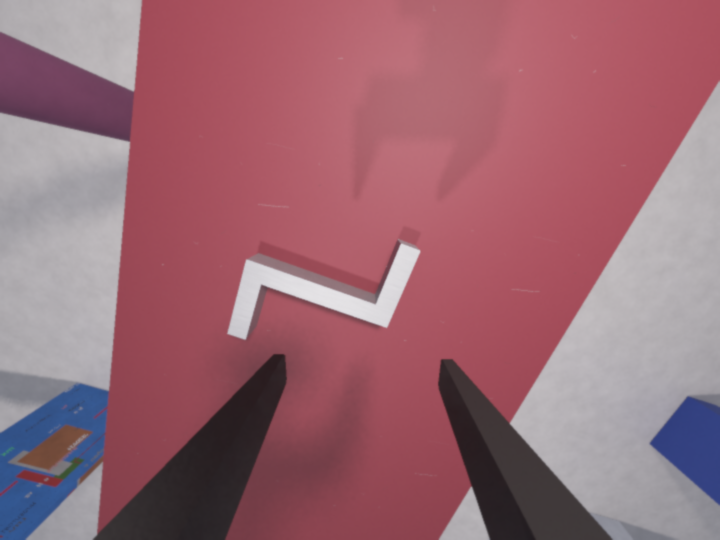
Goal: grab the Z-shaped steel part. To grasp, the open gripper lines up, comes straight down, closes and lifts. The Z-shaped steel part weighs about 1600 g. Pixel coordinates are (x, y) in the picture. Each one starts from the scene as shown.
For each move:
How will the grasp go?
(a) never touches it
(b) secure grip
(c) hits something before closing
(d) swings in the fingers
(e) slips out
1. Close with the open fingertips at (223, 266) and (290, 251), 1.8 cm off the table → e
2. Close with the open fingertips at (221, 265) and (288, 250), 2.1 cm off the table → e
